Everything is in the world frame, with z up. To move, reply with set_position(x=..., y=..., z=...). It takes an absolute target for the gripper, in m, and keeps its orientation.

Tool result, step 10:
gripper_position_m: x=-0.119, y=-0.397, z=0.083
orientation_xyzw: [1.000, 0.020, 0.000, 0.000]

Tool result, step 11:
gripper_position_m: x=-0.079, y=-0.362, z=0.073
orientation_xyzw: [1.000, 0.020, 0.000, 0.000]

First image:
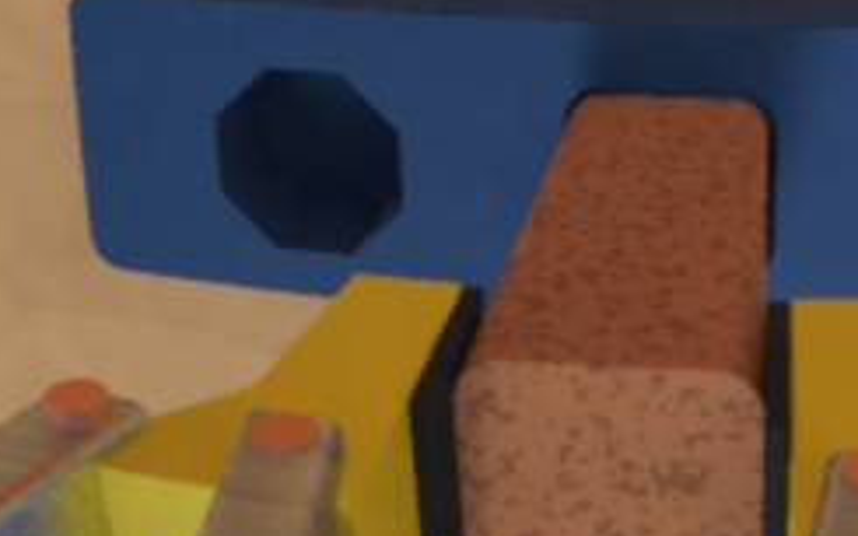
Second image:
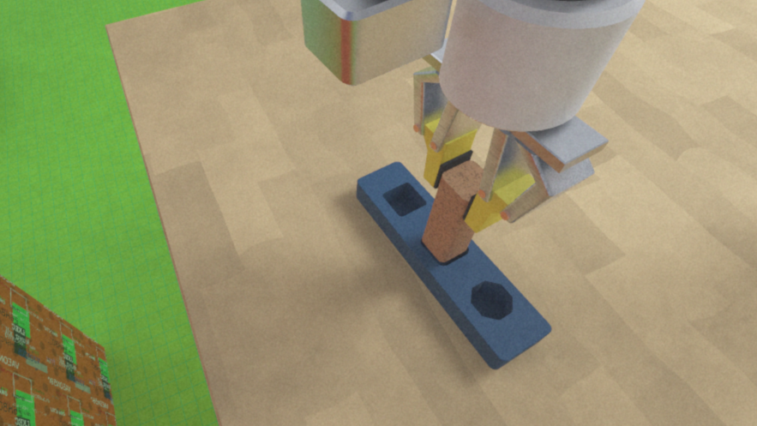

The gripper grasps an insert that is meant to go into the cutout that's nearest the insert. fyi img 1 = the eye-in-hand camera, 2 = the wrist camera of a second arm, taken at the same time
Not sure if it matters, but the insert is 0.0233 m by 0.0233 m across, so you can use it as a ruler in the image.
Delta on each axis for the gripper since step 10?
x=0.040, y=0.035, z=-0.010

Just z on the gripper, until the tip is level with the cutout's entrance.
set_position(x=-0.079, y=-0.362, z=0.069)

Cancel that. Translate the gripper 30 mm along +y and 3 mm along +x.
set_position(x=-0.076, y=-0.332, z=0.073)
